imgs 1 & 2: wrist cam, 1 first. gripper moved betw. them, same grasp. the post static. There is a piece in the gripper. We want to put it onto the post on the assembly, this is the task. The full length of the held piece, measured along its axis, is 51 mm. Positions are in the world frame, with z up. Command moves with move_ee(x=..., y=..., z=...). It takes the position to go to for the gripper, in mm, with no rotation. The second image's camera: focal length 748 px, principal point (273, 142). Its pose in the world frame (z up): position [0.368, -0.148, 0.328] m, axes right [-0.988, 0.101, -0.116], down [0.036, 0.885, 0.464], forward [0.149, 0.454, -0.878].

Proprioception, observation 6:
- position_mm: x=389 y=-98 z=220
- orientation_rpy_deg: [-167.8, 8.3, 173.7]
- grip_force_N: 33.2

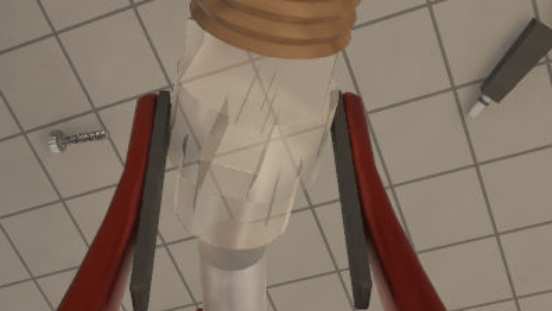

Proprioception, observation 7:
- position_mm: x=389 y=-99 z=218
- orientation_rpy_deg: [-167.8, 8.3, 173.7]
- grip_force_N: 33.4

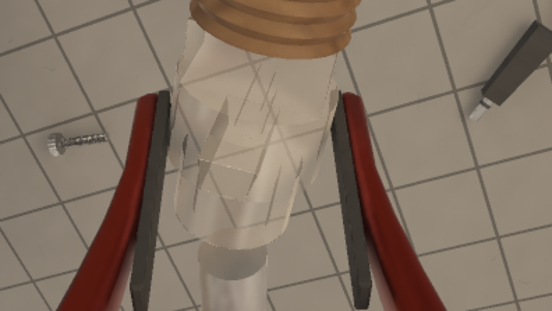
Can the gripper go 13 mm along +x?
move_ee(x=402, y=-99, z=218)
